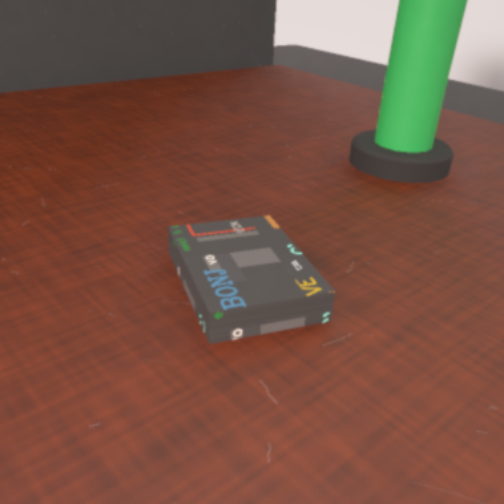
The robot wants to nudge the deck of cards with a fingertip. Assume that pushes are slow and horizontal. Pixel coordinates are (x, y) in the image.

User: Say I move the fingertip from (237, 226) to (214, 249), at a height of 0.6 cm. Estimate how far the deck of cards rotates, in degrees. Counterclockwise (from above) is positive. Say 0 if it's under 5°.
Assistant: 11
